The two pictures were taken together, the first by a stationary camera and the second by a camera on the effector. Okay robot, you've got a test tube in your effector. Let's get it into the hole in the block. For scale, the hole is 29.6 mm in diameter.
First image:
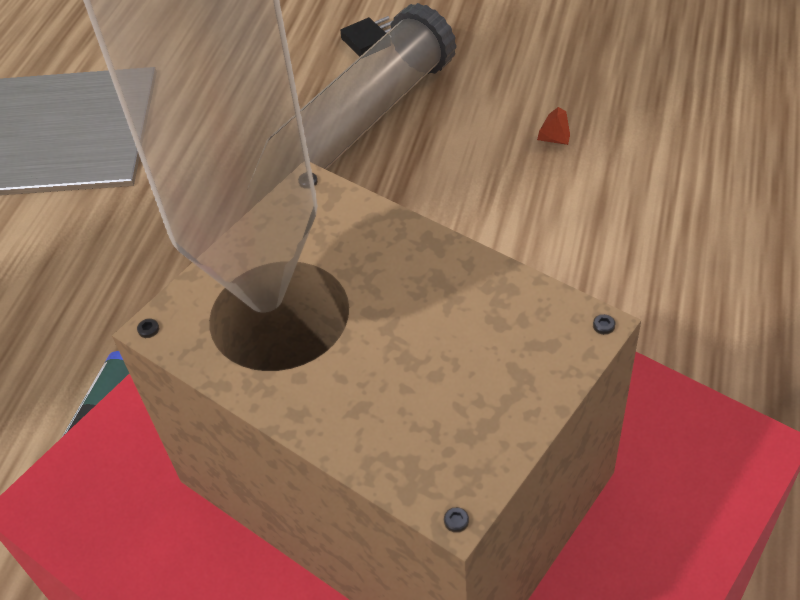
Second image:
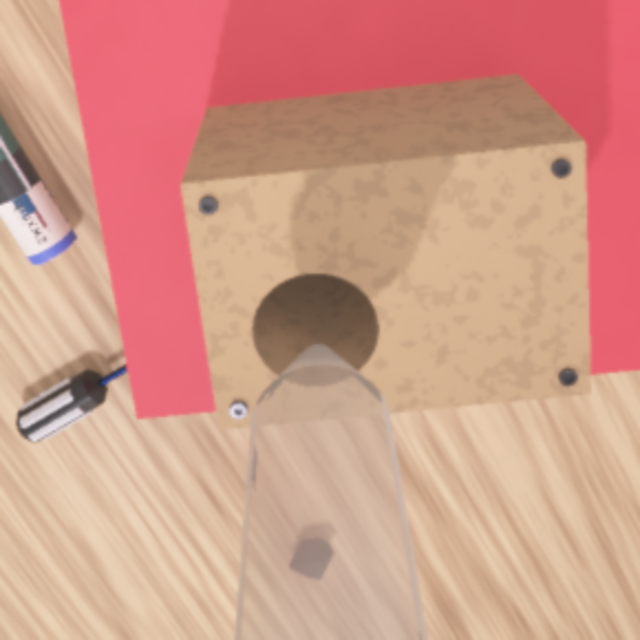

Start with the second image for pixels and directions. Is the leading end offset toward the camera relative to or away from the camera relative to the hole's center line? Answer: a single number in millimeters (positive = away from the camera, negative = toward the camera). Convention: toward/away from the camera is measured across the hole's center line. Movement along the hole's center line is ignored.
2.5
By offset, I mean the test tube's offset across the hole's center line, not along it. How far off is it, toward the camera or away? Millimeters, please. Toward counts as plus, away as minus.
-2.5 mm
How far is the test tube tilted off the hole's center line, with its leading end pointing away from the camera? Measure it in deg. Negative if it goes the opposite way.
0
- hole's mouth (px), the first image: [279, 313]
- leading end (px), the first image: [265, 299]
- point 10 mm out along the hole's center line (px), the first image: [271, 282]
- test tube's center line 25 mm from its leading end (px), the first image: [242, 212]
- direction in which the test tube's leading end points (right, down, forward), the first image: [0.07, 0.64, 0.77]
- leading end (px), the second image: [318, 357]
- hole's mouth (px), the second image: [315, 331]
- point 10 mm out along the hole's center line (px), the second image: [316, 354]
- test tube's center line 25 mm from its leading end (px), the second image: [321, 426]
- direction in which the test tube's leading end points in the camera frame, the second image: [0.00, -0.28, 0.96]
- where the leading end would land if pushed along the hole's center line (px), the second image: [317, 340]
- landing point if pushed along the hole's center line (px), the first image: [271, 321]
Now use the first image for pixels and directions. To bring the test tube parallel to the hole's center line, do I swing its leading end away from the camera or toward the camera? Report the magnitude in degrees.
0°
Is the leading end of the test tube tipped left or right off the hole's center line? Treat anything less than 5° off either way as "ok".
ok
